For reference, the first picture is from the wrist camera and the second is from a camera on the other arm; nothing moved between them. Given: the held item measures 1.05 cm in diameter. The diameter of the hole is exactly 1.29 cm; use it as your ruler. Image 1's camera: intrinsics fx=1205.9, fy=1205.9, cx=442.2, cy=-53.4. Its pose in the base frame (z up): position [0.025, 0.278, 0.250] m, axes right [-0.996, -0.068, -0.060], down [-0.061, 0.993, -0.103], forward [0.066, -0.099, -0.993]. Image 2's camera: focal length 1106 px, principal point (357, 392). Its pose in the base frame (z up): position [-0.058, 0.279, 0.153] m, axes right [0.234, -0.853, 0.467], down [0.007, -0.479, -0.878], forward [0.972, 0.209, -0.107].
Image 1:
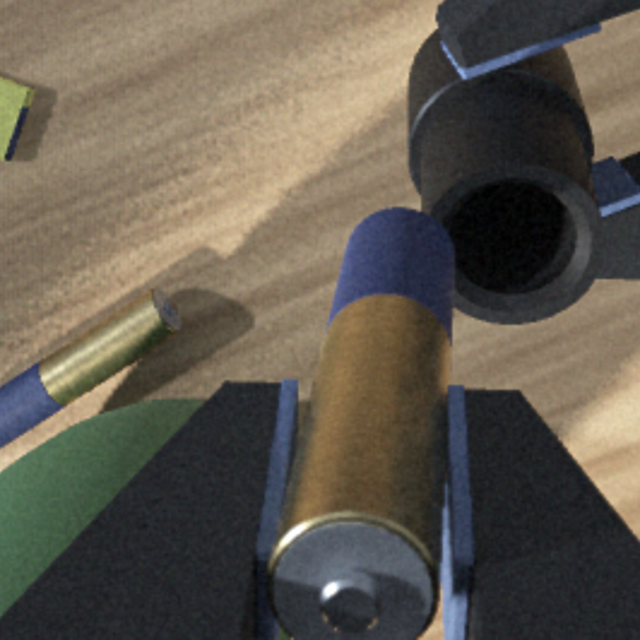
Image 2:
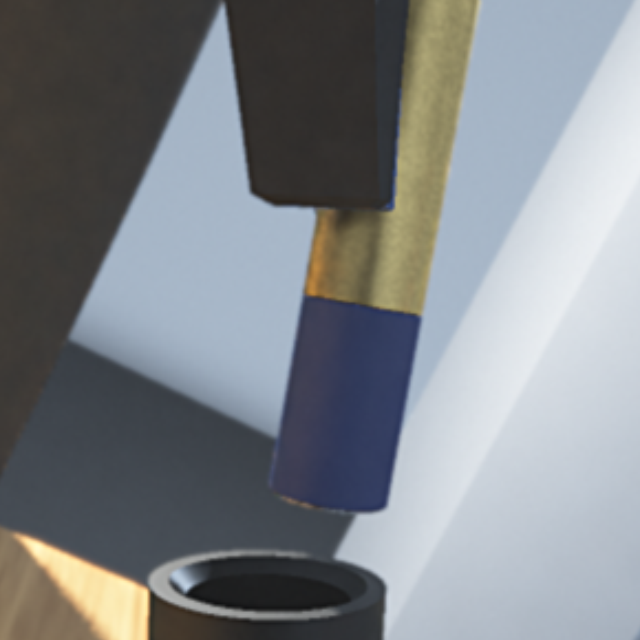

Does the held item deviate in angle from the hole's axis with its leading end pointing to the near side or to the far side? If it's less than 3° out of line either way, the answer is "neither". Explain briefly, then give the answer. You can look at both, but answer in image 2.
If it were straight, the held item would be seen about 78° from end-on
It's seen about 79° from end-on
Its rear end leans 79 - 78 = 1° to the far side, so its leading end points to the near side
Answer: neither

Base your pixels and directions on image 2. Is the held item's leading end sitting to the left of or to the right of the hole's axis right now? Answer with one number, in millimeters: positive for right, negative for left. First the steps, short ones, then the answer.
Leading end at (327, 500), hole at (268, 581)
Gap along the axis ≈ 4.4 mm
Pushed straight in, it lands at (325, 549)
Its miss has a component of 54.4 px right
Scale that way ≈ 12.14 px/mm
Offset = 54.4 / 12.14 = 4.5 mm
Answer: +4.5

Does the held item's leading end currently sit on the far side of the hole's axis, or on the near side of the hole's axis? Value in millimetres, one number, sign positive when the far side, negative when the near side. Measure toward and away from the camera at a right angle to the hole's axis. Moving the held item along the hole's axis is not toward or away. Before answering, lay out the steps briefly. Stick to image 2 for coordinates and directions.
Image 2: leading end at (327, 500), hole at (268, 581)
Image 1: leading end at (400, 256), hole at (514, 246)
Let g be the gap along the axis, d the offset away from image 2's camera, and s the offset to the right in image 2
s ≈ 4.5 mm
In image 2 it looks 7.1 mm out along the axis: 0.96 g + 0.28 d - 0.01 s = 7.1
In image 1 it looks -10.8 mm across the axis (right is positive): -0.99 d - 0.1 s = -10.8
Solving: g = 4.4 mm, d = 10.5 mm
Answer: +10.5
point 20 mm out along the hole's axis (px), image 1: (532, 378)
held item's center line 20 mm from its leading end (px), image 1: (384, 372)
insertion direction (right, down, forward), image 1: [-0.02, -0.32, 0.95]
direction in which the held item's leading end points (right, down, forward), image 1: [0.03, -0.20, 0.98]
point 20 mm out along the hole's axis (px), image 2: (280, 324)
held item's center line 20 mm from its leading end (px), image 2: (368, 271)
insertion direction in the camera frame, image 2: [-0.05, 0.99, 0.11]
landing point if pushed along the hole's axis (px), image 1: (400, 231)

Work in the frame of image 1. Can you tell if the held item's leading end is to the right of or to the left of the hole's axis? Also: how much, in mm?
11.1 mm left

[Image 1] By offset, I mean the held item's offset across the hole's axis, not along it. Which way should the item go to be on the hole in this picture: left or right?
right

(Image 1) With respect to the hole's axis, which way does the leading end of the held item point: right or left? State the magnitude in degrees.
3° right
